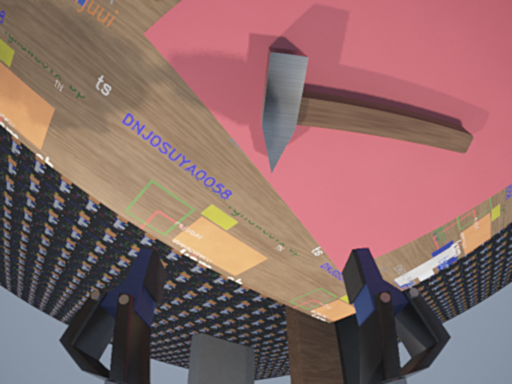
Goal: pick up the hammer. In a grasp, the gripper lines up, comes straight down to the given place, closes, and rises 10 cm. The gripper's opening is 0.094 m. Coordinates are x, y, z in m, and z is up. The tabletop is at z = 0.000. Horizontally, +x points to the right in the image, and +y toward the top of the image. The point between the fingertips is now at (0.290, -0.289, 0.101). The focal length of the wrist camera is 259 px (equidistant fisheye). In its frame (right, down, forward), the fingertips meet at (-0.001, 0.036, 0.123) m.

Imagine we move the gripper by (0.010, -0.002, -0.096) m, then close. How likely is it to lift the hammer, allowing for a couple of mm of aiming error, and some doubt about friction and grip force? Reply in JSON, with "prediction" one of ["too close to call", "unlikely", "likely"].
{"prediction": "too close to call"}

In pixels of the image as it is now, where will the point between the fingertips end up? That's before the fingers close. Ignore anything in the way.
(266, 159)

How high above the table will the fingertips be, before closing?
0.004 m
